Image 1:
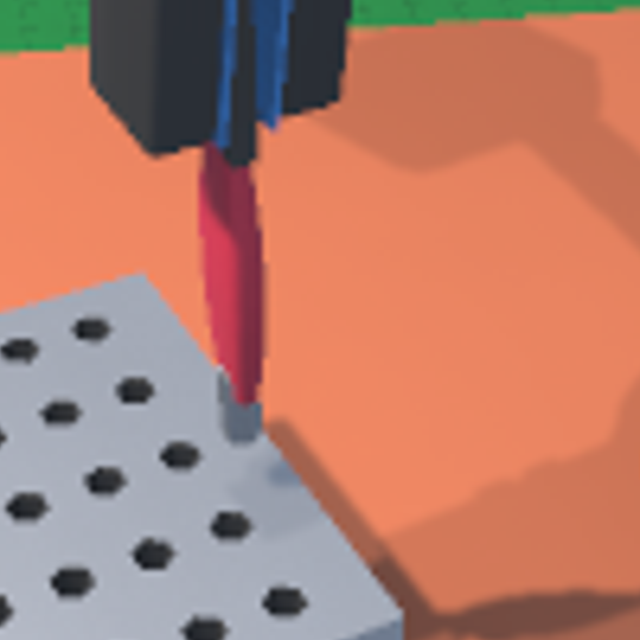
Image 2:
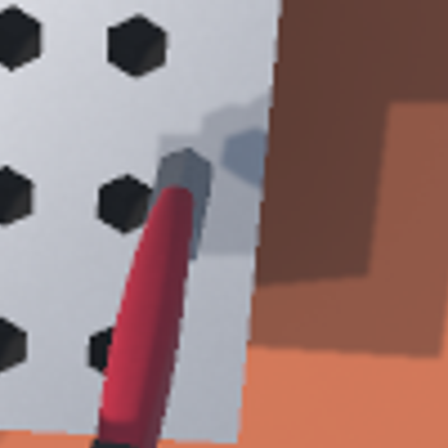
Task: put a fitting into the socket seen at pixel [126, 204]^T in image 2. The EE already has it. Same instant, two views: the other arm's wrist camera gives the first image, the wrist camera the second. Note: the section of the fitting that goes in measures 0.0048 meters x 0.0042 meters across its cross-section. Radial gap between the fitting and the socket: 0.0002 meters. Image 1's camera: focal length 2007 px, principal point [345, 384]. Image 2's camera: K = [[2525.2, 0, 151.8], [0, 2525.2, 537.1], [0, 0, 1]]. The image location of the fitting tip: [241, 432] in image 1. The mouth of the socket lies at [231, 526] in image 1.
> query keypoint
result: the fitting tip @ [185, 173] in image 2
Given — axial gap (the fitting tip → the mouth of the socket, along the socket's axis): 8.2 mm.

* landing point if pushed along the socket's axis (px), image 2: [184, 137]
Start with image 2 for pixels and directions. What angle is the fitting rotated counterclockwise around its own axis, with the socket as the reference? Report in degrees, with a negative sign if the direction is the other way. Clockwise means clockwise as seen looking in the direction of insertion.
-2
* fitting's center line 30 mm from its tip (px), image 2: [140, 370]
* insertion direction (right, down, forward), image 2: [0.00, -0.48, 0.87]
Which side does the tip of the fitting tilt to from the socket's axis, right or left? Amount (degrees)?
right, 7 deg
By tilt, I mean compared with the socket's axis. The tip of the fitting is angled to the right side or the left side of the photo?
It is angled to the right side.
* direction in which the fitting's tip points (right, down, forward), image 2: [0.11, -0.57, 0.81]
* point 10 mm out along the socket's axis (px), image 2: [125, 251]
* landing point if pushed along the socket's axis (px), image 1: [240, 482]
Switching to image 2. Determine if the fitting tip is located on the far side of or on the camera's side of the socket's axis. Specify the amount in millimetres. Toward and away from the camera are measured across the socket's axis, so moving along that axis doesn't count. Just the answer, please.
camera's side, 6 mm
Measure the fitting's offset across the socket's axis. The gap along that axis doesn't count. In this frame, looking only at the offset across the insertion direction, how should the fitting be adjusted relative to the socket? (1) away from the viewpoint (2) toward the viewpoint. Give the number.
1
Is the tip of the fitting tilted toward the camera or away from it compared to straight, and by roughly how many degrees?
Toward the camera, 6°
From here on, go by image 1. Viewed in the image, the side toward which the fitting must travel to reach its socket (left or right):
Left
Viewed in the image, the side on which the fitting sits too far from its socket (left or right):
Right
